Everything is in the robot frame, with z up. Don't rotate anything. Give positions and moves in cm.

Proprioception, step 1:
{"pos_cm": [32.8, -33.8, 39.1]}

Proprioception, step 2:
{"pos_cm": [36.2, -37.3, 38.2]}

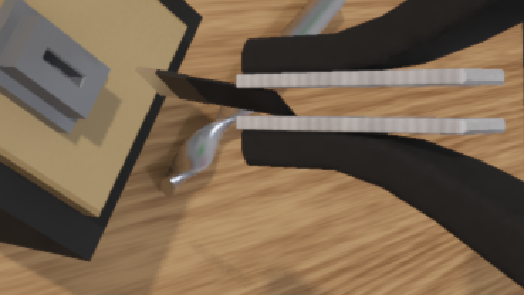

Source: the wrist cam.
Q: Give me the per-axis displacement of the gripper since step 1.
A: [3.4, -3.5, -0.9]

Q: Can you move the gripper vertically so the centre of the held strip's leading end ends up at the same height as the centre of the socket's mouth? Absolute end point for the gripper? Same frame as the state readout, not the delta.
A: [36.2, -37.3, 37.0]
